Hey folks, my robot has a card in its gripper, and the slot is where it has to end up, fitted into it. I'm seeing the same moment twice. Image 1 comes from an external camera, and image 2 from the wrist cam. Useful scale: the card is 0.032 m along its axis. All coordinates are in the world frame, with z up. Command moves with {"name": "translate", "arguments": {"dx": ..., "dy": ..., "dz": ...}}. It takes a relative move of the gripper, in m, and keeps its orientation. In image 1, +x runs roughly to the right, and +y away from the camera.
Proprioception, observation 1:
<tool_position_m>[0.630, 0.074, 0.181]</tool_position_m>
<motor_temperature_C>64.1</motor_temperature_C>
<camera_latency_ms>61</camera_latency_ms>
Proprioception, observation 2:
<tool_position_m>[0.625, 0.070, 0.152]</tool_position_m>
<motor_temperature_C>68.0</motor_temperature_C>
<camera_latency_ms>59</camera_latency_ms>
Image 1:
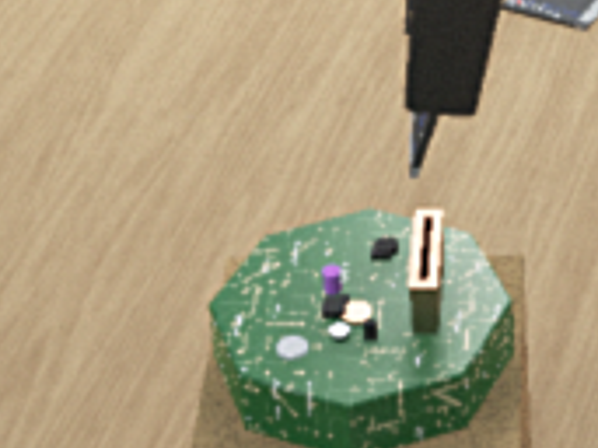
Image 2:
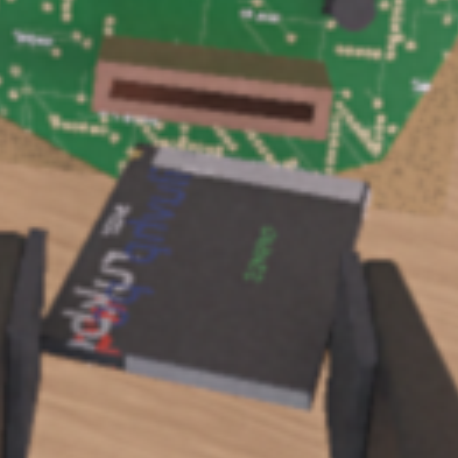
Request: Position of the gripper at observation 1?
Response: [0.630, 0.074, 0.181]

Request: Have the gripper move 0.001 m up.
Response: {"name": "translate", "arguments": {"dx": 0.000, "dy": 0.000, "dz": 0.001}}
